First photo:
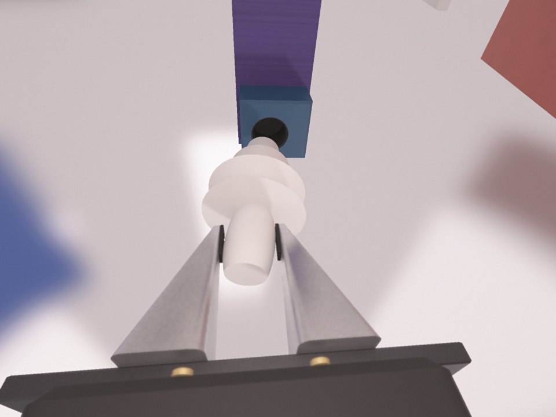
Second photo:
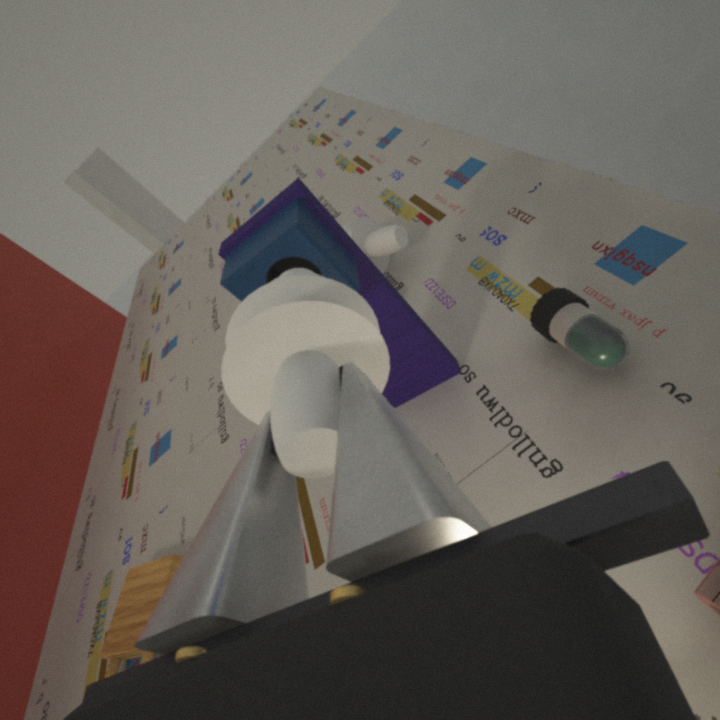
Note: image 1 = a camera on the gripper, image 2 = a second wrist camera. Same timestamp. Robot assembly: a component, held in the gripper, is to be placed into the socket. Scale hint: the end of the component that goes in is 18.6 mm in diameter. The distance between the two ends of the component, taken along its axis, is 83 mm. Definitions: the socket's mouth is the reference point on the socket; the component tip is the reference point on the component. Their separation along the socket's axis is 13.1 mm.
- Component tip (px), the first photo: (263, 150)
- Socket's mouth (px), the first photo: (269, 134)
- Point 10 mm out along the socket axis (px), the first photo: (271, 143)
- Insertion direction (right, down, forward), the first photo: [-0.09, -0.69, 0.72]
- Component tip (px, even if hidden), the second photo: (299, 289)
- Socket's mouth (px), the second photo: (294, 281)
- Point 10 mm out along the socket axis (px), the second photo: (294, 296)
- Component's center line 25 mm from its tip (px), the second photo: (302, 324)
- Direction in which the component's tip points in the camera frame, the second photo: [-0.16, -0.59, 0.80]
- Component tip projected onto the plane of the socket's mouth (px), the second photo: (299, 270)
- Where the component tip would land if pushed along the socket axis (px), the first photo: (261, 138)
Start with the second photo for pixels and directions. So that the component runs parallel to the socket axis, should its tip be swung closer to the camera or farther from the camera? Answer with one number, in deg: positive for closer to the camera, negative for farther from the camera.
+7
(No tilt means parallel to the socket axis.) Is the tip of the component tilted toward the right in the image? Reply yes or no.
no
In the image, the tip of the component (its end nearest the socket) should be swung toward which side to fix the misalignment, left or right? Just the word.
right
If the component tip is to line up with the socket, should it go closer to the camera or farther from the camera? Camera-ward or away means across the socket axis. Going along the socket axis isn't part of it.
Farther
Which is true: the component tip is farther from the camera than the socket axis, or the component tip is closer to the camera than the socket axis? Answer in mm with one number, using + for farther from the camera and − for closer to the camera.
-5.2
